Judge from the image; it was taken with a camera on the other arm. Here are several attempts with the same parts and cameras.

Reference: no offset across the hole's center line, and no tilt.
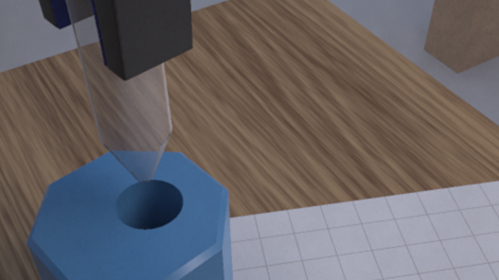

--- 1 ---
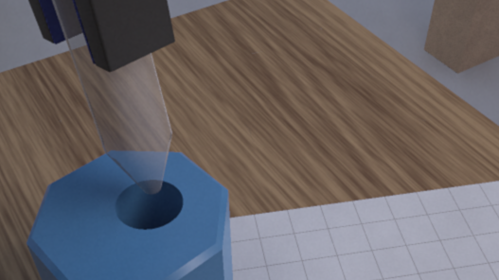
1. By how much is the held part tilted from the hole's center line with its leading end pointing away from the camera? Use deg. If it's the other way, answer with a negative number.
-10

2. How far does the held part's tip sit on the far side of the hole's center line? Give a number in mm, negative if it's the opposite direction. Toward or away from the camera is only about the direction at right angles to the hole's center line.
+0.5

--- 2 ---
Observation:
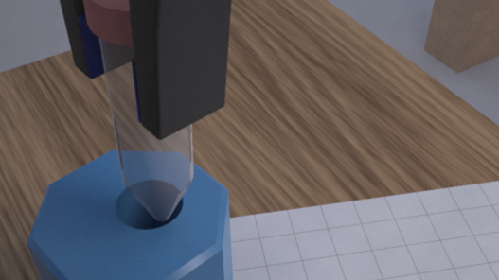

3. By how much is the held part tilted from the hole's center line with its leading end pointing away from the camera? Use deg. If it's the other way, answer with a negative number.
+2

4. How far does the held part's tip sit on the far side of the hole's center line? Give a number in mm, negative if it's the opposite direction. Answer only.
-7.3

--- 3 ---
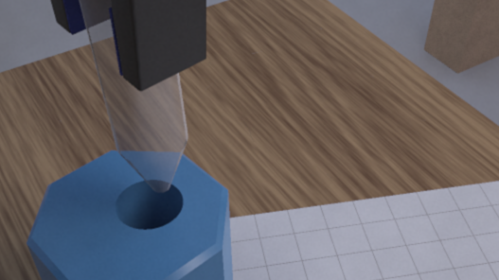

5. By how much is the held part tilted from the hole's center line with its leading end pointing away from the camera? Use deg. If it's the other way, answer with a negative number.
-3

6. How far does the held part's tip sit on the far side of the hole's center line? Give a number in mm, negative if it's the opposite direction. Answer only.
-2.8

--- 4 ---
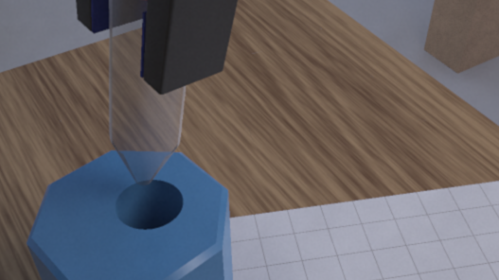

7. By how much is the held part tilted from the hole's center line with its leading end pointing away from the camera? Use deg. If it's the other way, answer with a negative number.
+3

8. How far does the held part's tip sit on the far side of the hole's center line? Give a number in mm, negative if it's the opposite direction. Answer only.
+4.5

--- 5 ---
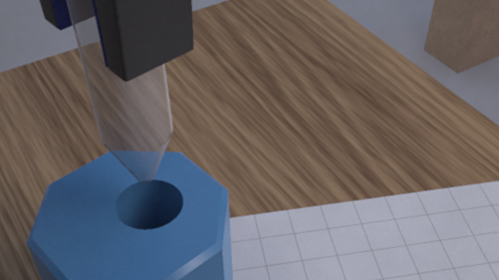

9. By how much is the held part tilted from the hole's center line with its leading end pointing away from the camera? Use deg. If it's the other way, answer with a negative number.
0

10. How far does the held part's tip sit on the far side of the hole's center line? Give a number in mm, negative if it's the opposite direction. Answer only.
0.0

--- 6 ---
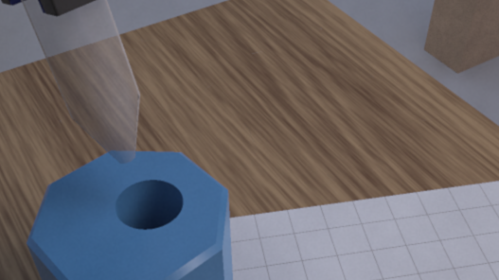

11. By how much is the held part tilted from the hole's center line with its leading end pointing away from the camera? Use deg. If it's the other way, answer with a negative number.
-16

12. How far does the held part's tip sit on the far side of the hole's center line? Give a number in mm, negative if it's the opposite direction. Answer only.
+3.8

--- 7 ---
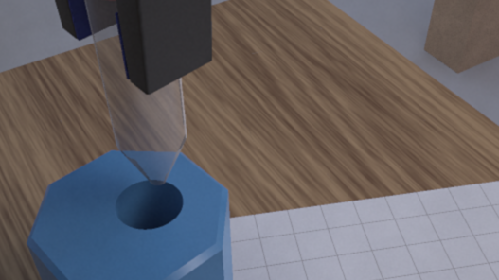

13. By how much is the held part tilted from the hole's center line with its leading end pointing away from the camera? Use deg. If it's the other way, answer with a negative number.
+2

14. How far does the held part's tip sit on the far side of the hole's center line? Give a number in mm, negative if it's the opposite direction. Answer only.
+1.5
